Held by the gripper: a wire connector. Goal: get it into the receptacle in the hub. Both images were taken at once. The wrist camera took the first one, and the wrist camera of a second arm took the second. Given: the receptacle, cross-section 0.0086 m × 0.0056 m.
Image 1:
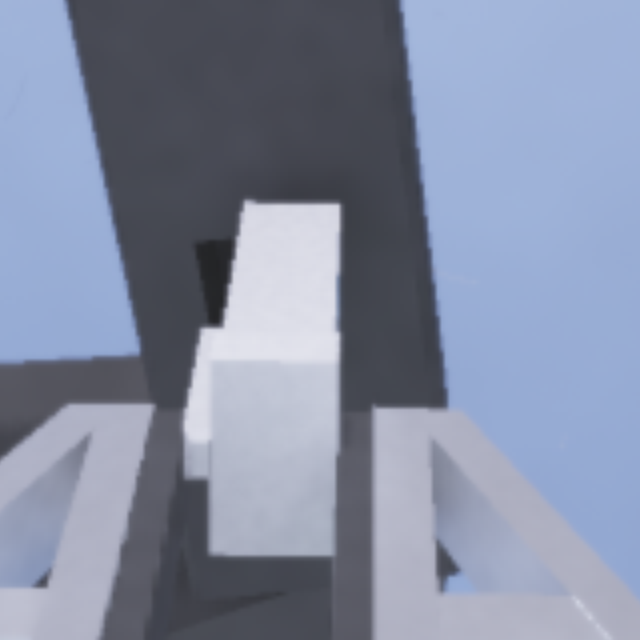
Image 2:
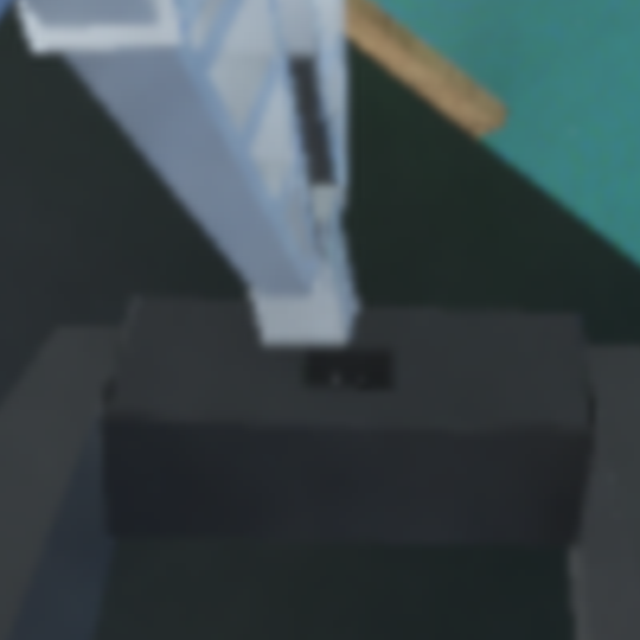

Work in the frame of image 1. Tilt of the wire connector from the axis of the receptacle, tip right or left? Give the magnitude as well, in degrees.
Right, 2 degrees

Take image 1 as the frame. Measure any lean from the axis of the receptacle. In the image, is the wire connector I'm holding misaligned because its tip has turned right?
Yes
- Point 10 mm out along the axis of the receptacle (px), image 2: (354, 287)

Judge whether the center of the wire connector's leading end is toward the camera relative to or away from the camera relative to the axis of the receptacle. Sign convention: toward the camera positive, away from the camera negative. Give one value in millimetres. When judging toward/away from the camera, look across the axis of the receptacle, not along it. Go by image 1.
+4.4

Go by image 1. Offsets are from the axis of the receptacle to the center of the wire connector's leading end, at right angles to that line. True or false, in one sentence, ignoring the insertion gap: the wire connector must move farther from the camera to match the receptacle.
True, it must move farther from the camera.

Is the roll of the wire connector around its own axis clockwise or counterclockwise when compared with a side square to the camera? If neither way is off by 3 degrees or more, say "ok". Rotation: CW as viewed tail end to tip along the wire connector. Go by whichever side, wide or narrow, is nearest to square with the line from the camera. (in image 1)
Counterclockwise
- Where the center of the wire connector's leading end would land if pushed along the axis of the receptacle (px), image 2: (310, 346)
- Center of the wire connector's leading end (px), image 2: (310, 326)

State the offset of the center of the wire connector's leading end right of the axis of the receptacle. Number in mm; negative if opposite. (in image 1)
+1.9
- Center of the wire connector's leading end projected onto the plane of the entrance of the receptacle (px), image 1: (293, 236)
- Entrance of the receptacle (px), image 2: (349, 367)

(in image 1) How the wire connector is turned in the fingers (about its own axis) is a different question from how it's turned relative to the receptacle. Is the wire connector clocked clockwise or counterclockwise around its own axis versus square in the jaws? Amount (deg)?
0 degrees
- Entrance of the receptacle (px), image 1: (255, 298)
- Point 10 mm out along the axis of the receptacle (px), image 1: (245, 445)
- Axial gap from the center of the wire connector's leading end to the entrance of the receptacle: 2.6 mm

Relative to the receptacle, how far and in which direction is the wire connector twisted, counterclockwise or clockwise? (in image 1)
It's twisted 7° clockwise.

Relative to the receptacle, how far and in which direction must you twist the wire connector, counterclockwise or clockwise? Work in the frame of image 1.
Twist it 7° counterclockwise.

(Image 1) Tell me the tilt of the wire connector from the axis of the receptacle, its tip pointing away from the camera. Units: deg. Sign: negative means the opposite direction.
+11

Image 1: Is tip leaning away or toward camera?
away
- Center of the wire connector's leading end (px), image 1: (292, 270)

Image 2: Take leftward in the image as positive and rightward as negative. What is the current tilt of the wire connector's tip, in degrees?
-11°

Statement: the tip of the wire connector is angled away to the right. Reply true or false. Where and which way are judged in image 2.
true
